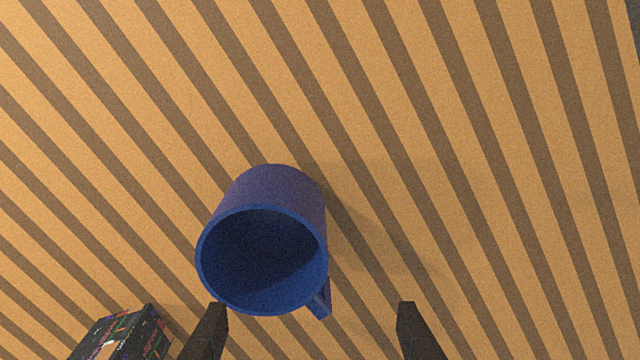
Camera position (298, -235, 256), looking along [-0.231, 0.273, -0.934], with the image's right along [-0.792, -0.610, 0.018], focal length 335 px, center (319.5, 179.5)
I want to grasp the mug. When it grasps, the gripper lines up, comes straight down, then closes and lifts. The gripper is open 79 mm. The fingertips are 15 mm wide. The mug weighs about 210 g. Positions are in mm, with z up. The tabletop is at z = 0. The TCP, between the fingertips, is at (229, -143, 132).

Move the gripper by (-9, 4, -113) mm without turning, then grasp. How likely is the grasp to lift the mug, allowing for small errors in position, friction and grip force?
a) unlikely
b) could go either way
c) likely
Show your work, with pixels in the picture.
Open fingertips: (268, 219) and (368, 219)
Their height above the table: 18 mm
Way in: clear.
The fingers overlap it by 58 mm from their tips.
Width at the pads: 4 mm
Once gripped, the pads press on it head-on.
Weight: about 210 g
Center of mass: (275, 234), 37 mm horizontally from the middle of where it's gripped
The pads can hold that.
Answer: c
